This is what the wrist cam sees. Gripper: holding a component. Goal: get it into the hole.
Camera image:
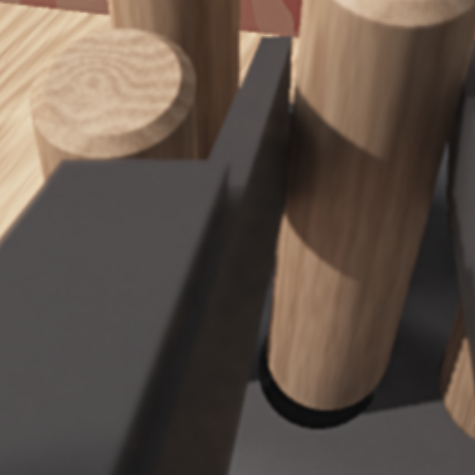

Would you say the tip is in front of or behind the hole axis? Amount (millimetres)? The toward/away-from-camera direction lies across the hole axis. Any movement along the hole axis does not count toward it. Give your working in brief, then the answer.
Tip at [328, 349], hole at [321, 363]
Gap along the axis ≈ 2.7 mm
Pushed straight in, it lands at [327, 357]
Its miss has a component of 6.5 px away from the viewer
Scale that way ≈ 5.71 px/mm
Offset = 6.5 / 5.71 = 1.1 mm
Final answer: 1.1 mm behind
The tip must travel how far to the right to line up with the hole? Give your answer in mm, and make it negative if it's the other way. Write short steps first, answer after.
Tip at [328, 349], hole at [321, 363]
Gap along the axis ≈ 2.7 mm
Pushed straight in, it lands at [327, 357]
Its miss has a component of 5.0 px to the right
Scale that way ≈ 5.66 px/mm
Offset = 5.0 / 5.66 = 0.9 mm
Final answer: -0.9
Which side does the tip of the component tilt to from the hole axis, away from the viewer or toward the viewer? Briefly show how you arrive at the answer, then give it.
If it were straight, the component would be seen about 26° from end-on
It's seen about 24° from end-on
Its rear end leans 26 - 24 = 2° toward the viewer, so its tip points away from the viewer
Final answer: away
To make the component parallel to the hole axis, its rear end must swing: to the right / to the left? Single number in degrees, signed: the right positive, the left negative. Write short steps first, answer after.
Tip at [328, 349]
50 mm back along its center line: [356, 197]
If it were straight, that would be at [348, 185]
The difference has a component of 9.8 px to the right
At about 6.8 px/mm, that's 9.8 / 6.8 = 1.4 mm
Its rear end leans asin(1.4 / 50) = 2° that way, so its tip points to the left
Final answer: -2
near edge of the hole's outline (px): [313, 429]
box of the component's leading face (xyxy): [278, 301, 377, 402]
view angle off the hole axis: 25 degrees
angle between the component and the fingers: 53 degrees
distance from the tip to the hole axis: 1.4 mm
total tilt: 3 degrees
